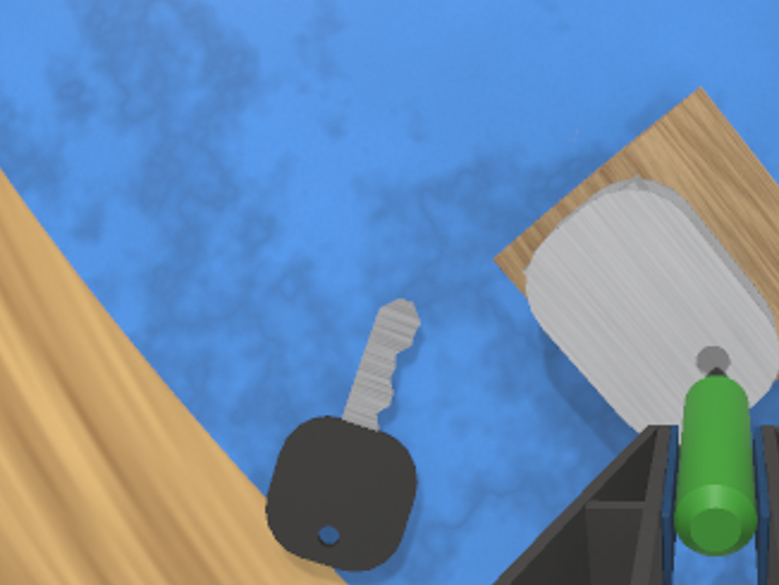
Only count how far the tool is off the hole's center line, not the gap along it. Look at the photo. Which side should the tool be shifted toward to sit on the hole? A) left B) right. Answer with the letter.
A
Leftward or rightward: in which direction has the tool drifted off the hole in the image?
Rightward
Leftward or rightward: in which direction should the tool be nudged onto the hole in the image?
Leftward
